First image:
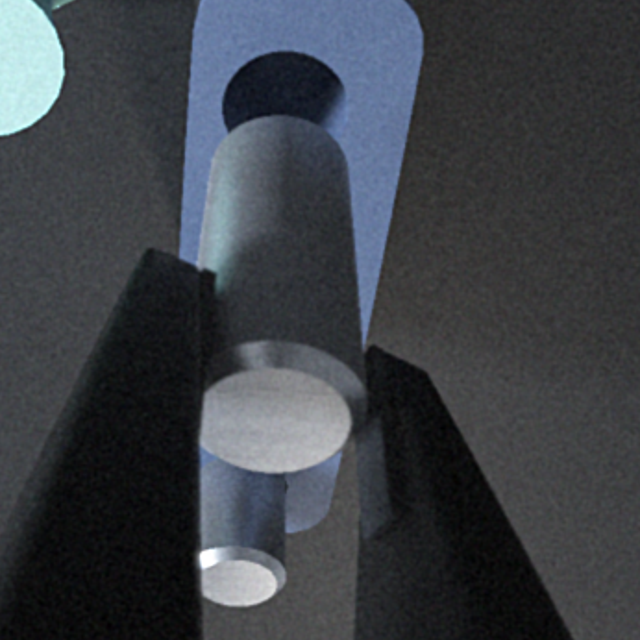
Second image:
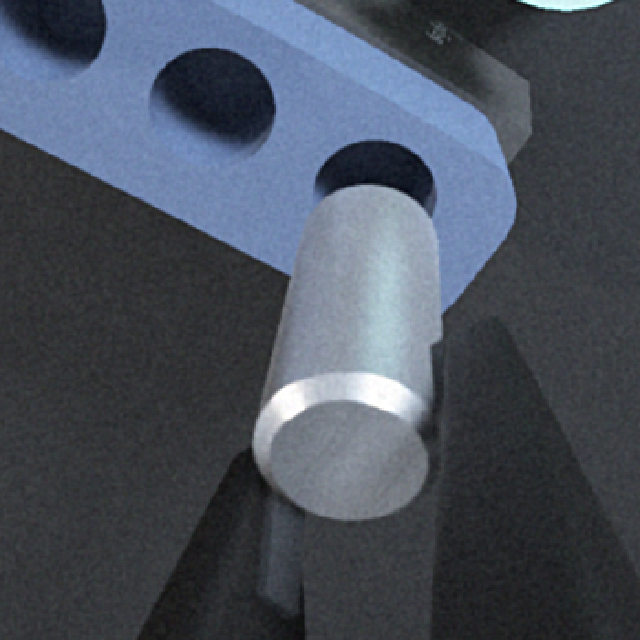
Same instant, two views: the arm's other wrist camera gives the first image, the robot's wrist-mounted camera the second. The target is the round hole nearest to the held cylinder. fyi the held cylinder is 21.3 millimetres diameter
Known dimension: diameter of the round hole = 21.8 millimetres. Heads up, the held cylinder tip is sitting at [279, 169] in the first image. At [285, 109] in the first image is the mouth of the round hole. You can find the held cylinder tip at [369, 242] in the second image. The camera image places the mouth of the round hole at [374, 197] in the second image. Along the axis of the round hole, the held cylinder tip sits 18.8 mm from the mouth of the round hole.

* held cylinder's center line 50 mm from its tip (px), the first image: [273, 407]
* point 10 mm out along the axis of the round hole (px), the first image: [285, 135]
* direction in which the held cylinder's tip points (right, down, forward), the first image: [0.01, -0.62, 0.78]
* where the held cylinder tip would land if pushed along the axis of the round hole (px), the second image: [369, 190]
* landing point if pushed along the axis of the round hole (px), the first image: [280, 116]
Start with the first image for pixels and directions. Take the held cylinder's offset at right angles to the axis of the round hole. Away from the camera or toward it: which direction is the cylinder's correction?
Toward the camera.
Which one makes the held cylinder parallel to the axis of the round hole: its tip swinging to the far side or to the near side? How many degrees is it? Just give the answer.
far side, 3°
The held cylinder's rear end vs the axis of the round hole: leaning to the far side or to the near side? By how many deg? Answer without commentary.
far side, 3°
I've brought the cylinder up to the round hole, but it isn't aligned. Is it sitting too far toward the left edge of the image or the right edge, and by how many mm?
The left edge, 0.8 mm
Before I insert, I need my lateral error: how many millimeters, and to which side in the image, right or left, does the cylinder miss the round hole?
0.8 mm, left
